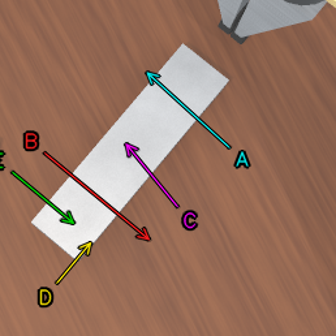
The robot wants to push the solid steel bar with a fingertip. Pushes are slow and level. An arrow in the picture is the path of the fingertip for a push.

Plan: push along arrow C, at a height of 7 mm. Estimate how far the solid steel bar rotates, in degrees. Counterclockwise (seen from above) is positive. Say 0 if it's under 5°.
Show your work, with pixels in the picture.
The push goes from [177, 206] to [126, 144].
In the picture, it goes mostly up.
The center of mass is at [130, 152].
The push's line passes through the center of mass.
Pushing up, through the center of mass, slides it with almost no turn.
Answer: 0
